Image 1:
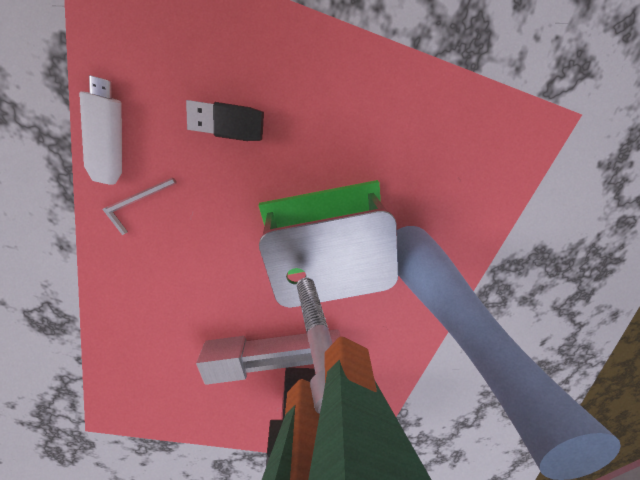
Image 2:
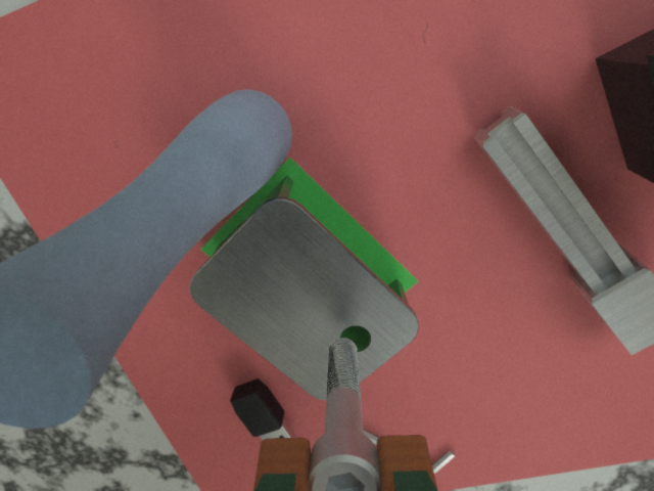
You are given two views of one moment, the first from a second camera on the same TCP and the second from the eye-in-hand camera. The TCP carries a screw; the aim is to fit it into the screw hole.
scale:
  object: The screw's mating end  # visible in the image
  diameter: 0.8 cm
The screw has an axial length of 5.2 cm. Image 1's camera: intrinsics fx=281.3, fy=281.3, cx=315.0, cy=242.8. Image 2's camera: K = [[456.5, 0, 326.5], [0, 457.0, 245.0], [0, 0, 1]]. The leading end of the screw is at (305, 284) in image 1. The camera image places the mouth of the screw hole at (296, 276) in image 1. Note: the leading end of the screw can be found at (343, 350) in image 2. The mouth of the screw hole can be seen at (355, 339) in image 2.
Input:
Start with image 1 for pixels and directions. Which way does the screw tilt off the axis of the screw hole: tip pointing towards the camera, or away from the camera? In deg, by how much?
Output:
towards, 4°
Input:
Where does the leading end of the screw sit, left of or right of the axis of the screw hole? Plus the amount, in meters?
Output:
right, 0.0039 m
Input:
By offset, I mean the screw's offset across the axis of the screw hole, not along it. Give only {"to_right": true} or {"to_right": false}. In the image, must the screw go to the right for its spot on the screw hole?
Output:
{"to_right": false}
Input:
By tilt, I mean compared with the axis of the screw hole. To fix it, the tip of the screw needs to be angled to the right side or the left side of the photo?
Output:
It needs to be angled to the right side.
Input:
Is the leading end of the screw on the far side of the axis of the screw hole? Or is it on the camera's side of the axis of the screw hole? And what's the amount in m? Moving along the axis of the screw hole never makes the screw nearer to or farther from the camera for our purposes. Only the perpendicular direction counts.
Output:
camera's side, 0.0020 m
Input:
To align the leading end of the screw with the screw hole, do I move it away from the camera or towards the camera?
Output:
away
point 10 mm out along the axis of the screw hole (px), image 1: (296, 290)
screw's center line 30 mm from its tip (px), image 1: (320, 341)
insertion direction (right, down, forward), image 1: [-0.07, -0.49, 0.87]
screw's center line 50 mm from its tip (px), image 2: (344, 482)
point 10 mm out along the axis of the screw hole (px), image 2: (357, 359)
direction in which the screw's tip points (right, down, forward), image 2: [0.03, -0.23, 0.97]
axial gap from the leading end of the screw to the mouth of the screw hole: 0.0086 m
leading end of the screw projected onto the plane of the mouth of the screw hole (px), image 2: (342, 333)
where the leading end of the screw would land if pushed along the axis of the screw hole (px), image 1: (304, 272)
